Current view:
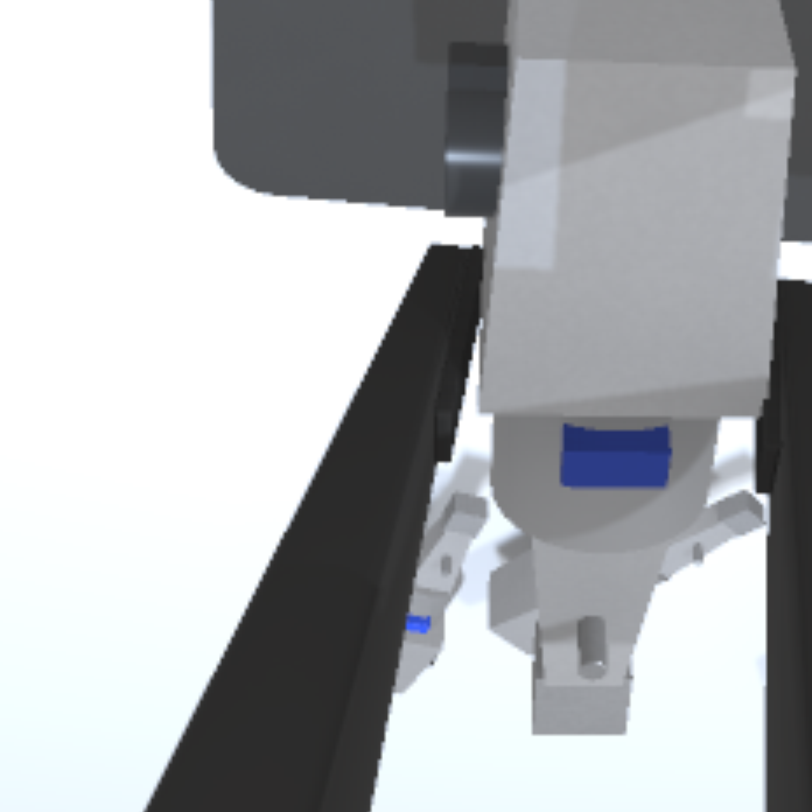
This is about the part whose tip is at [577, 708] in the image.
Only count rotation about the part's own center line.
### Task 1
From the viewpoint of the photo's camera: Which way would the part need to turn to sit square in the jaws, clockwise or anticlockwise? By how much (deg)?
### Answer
Clockwise, 7°
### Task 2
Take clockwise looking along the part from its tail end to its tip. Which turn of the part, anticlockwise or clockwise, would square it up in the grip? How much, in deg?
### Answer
Clockwise, 7°
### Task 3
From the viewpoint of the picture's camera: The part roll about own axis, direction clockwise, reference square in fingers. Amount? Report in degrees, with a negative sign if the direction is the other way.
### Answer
-7
